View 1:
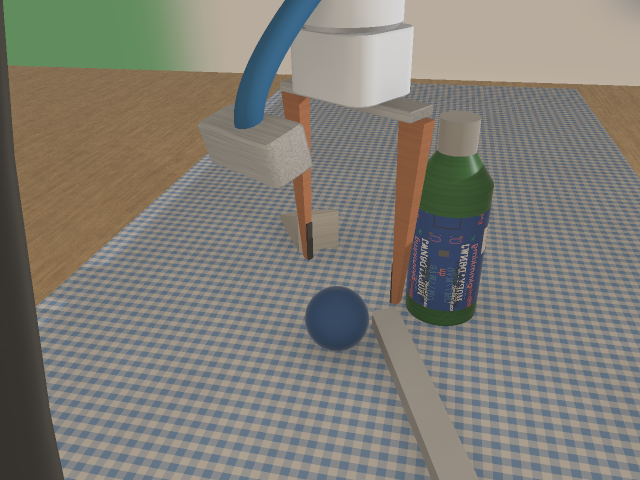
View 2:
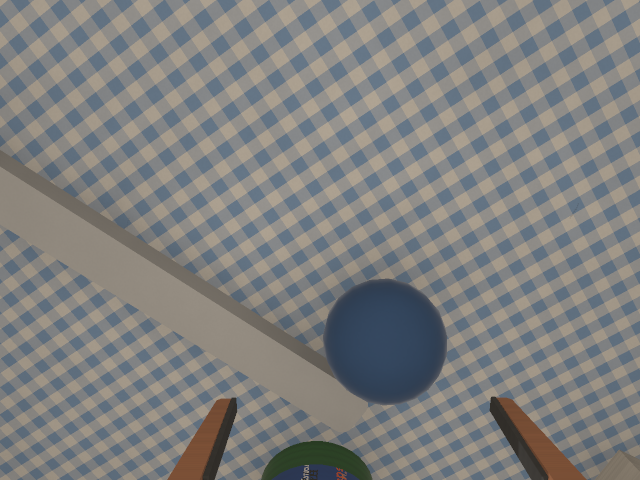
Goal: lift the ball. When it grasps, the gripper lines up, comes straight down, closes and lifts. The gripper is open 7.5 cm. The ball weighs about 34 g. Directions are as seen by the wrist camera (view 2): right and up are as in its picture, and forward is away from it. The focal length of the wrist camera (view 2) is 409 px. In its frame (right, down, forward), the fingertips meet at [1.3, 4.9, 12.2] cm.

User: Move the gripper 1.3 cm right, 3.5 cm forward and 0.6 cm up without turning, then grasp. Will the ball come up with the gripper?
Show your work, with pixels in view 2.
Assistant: Open fingertips: [289, 352] and [485, 351]
Their height above the table: 2.8 cm
Way in: clear.
The fingers overlap it by 2.0 cm from their tips.
Width at the pads: 4.5 cm
Once gripped, the pads press on it about 10° from head-on.
Weight: about 34 g
Center of mass: [383, 339], 0.3 cm horizontally from the middle of where it's gripped
The pads can hold that.
Answer: Yes.

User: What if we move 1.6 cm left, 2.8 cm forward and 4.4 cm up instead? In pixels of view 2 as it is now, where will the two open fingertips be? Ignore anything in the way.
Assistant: [210, 253] and [415, 251]

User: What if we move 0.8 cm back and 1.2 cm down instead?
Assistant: [231, 458] and [501, 458]

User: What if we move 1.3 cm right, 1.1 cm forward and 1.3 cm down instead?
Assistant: [284, 431] and [517, 431]

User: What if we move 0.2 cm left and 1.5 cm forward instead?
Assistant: [240, 385] and [464, 384]

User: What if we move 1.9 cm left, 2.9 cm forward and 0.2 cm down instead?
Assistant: [201, 378] and [405, 377]

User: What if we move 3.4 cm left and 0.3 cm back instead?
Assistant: [117, 407] and [374, 406]

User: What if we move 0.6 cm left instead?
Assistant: [217, 403] and [469, 403]
